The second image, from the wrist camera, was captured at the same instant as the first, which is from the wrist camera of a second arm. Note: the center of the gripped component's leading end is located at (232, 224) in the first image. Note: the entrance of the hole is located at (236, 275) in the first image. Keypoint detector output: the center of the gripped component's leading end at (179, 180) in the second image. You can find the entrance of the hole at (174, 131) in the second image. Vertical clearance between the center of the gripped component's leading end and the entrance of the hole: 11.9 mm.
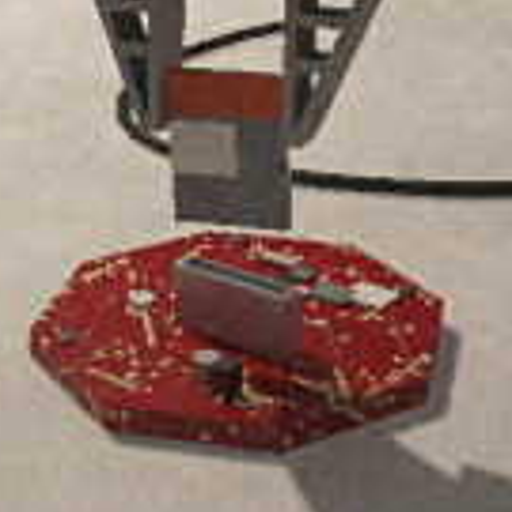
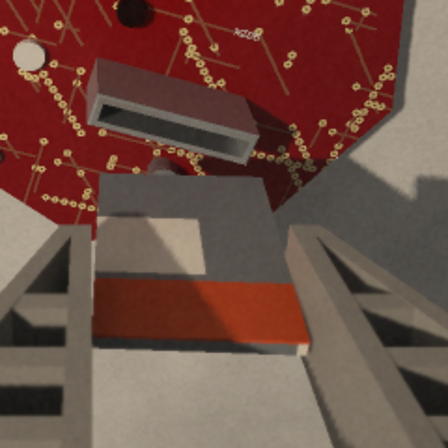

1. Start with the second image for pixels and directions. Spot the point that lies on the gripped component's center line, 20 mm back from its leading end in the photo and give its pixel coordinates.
(190, 271)
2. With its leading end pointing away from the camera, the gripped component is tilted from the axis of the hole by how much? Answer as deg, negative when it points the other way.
1.3
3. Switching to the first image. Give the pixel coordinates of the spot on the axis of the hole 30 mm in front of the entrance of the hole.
(236, 137)
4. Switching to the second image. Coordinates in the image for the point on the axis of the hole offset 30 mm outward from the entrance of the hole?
(198, 256)
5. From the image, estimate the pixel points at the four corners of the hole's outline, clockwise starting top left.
(103, 103), (249, 141), (242, 158), (97, 120)
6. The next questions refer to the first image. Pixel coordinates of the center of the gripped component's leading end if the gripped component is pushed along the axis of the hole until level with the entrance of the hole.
(232, 278)
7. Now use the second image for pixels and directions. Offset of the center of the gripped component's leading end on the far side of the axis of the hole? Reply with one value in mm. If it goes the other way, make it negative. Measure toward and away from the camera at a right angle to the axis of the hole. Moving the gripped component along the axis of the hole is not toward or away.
1.1
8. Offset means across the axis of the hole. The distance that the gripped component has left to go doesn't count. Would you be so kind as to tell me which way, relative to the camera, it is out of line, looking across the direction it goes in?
Away from the camera
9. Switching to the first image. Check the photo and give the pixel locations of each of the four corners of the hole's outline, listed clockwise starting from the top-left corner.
(182, 263), (191, 257), (292, 289), (283, 295)
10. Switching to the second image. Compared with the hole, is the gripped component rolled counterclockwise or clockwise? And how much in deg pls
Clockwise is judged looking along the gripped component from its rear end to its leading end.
16.6 deg counterclockwise
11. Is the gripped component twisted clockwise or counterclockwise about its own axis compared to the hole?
Counterclockwise
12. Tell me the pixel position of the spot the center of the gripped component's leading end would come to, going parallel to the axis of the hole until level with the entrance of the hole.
(171, 137)
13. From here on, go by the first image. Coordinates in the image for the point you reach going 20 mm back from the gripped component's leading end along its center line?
(228, 129)
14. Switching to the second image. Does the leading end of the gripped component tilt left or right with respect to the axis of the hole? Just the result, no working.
Right
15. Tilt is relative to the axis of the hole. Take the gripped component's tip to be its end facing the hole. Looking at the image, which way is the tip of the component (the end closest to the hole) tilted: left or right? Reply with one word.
right
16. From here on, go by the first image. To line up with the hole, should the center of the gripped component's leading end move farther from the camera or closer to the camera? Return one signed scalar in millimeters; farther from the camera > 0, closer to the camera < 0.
1.0
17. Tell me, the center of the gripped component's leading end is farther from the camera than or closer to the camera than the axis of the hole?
Closer
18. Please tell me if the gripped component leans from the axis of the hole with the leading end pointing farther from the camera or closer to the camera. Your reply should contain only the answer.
Closer
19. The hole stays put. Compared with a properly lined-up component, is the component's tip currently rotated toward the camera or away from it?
The tip is rotated 1.6° toward the camera.
